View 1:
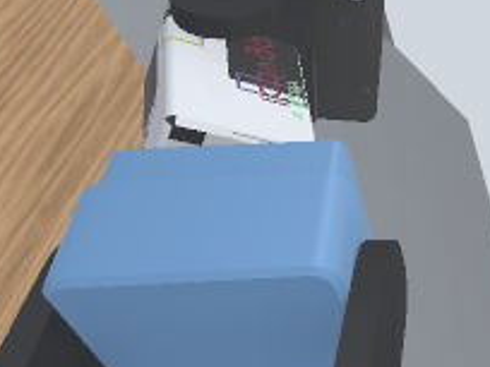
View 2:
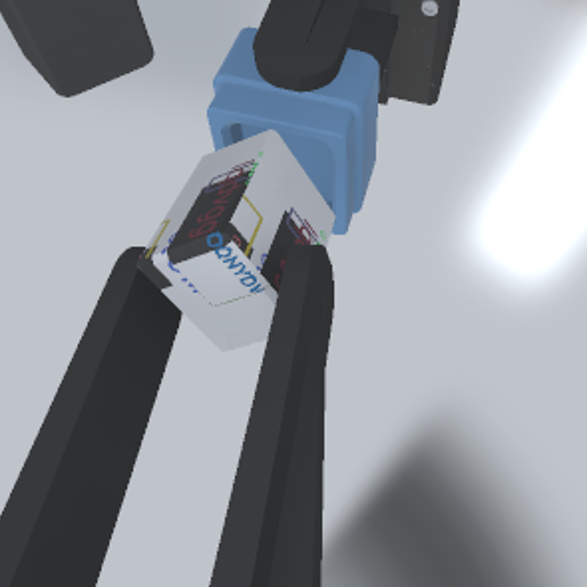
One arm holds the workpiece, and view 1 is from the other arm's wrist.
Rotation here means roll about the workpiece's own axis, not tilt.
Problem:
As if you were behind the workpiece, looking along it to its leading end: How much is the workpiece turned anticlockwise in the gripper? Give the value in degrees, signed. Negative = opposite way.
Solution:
21
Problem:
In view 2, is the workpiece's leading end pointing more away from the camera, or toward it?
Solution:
Away
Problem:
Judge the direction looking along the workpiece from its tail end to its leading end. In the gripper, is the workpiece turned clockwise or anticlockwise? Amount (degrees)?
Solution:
Anticlockwise, 21°
